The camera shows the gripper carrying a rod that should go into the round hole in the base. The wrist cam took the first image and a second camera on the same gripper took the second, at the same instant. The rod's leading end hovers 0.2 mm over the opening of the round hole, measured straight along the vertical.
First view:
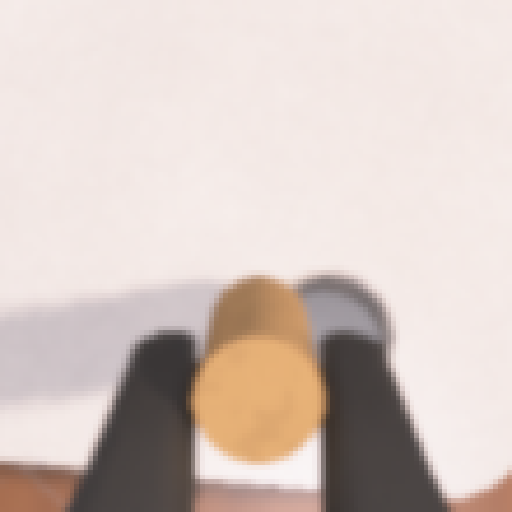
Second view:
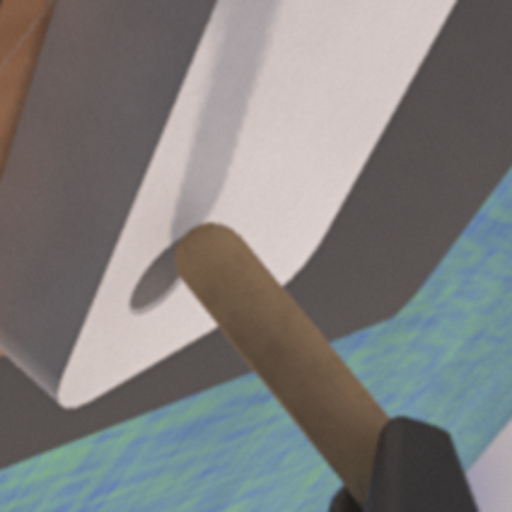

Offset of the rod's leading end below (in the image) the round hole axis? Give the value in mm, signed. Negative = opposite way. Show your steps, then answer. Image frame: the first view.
Tip at (258, 317), round hole at (325, 337)
Gap along the axis ≈ 0.2 mm
Pushed straight in, it lands at (258, 318)
Its miss has a component of 19.3 px up in the image
Scale that way ≈ 14.51 px/mm
Offset = 19.3 / 14.51 = 1.3 mm
Answer: -1.3
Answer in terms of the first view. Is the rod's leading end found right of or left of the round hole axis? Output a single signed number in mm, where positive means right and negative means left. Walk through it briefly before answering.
Tip at (258, 317), round hole at (325, 337)
Gap along the axis ≈ 0.2 mm
Pushed straight in, it lands at (258, 318)
Its miss has a component of 67.0 px left
Scale that way ≈ 14.56 px/mm
Offset = 67.0 / 14.56 = 4.6 mm
Answer: -4.6
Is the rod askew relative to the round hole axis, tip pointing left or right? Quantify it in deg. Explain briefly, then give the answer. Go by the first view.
Tip at (258, 317)
30 mm back along its center line: (258, 386)
If it were straight, that would be at (247, 262)
The difference has a component of 11.2 px right
At about 19.02 px/mm, that's 11.2 / 19.02 = 0.6 mm
Its tail end leans asin(0.6 / 30) = 1° that way, so its tip points left
Answer: 1° left
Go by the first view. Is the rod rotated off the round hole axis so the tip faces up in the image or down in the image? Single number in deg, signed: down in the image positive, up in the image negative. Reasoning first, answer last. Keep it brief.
Tip at (258, 317)
30 mm back along its center line: (258, 386)
If it were straight, that would be at (247, 262)
The difference has a component of 122.5 px down in the image
At about 18.97 px/mm, that's 122.5 / 18.97 = 6.5 mm
Its tail end leans asin(6.5 / 30) = 13° that way, so its tip points up in the image
Answer: -13
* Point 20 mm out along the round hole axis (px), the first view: (331, 307)
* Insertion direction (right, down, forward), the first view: [0.03, 0.04, 1.00]
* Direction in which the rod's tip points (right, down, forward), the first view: [0.01, -0.17, 0.98]
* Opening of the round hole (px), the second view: (165, 274)
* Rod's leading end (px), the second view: (192, 234)
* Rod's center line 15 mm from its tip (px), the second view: (293, 359)
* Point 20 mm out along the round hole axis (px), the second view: (330, 419)
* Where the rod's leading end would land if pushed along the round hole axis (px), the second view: (190, 232)
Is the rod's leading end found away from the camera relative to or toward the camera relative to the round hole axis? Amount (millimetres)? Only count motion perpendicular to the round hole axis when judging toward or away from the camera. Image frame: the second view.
2.2 mm toward
